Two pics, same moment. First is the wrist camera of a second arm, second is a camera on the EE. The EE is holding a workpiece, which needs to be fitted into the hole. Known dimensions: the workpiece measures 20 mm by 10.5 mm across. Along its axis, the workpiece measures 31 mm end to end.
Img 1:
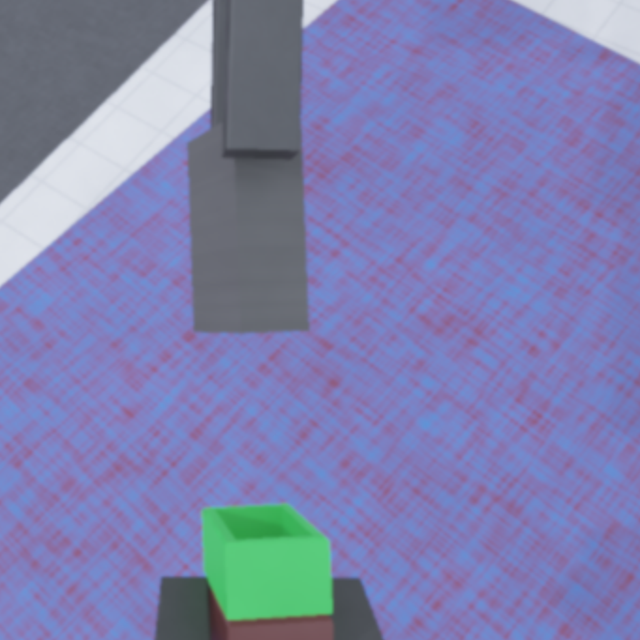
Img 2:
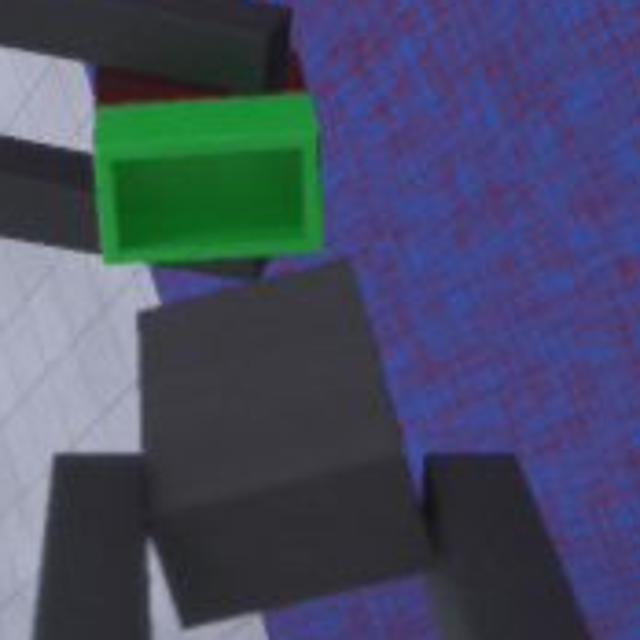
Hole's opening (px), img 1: x=260, y=521
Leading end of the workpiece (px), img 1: x=248, y=331
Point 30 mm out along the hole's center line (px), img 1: x=252, y=317
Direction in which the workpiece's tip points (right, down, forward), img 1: [0.03, 1.00, -0.03]
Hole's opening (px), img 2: x=209, y=199
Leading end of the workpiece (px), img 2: x=257, y=332
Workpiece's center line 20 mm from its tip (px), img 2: x=277, y=461
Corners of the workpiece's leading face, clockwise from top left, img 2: x=136, y=311, x=349, y=255, x=379, y=354, x=168, y=408
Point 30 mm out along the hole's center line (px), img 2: x=227, y=349
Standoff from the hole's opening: 27.8 mm
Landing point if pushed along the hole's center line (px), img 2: x=236, y=196
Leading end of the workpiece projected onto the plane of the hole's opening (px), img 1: x=255, y=517

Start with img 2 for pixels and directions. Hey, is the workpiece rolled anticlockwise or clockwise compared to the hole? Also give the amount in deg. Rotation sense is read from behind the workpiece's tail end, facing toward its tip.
12° anticlockwise

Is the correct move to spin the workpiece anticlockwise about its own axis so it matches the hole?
No

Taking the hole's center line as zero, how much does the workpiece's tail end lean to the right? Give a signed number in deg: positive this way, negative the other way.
0

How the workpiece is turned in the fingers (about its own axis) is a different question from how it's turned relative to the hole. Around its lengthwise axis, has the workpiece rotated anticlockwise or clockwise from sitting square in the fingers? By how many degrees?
16° anticlockwise

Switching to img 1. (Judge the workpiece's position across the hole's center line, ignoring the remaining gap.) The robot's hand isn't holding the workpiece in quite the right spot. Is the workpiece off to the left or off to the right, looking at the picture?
It's off to the left.

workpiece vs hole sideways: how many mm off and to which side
0.8 mm, left
